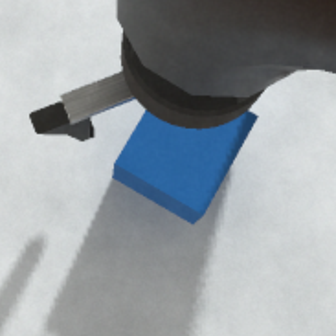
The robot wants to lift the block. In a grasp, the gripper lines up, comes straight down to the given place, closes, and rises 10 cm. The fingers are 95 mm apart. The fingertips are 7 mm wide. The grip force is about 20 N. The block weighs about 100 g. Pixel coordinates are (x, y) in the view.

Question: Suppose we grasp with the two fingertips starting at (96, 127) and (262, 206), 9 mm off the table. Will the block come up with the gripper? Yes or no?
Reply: Yes
